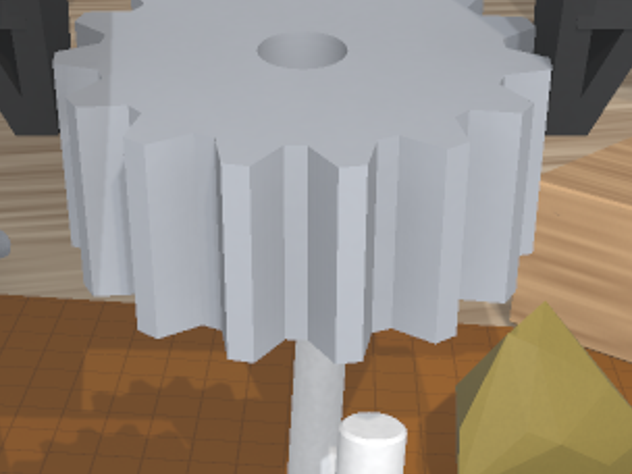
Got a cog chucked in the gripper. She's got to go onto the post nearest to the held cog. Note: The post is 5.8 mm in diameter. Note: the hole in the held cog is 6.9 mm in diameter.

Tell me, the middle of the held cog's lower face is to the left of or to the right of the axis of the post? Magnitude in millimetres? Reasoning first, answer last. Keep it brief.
Lower end at (302, 231), post at (373, 425)
Gap along the axis ≈ 16.4 mm
Pushed straight on, it lands at (291, 409)
Its miss has a component of 82.6 px to the left
Scale that way ≈ 11.7 px/mm
Offset = 82.6 / 11.7 = 7.1 mm
So: left, 7.1 mm

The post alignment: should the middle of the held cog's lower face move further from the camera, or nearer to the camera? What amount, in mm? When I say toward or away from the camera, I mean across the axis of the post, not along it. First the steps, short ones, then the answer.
Lower end at (302, 231), post at (373, 425)
Gap along the axis ≈ 16.4 mm
Pushed straight on, it lands at (291, 409)
Its miss has a component of 9.8 px further from the camera
Scale that way ≈ 5.34 px/mm
Offset = 9.8 / 5.34 = 1.8 mm
So: nearer, 1.8 mm

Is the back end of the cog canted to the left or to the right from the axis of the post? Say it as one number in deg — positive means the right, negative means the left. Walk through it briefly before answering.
Lower end at (302, 231)
10 mm back along its center line: (302, 120)
If it were straight, that would be at (309, 111)
The difference has a component of 6.0 px to the left
At about 12.76 px/mm, that's 6.0 / 12.76 = 0.5 mm
Its back end leans asin(0.5 / 10) = 3° that way, so its lower end points to the right
So: -3

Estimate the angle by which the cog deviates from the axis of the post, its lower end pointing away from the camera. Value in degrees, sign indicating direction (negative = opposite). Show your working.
If it were straight, the cog would be seen about 70° from end-on
It's seen about 59° from end-on
Its back end leans 70 - 59 = 11° nearer to the camera, so its lower end points further from the camera
So: 11
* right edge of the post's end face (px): (407, 428)
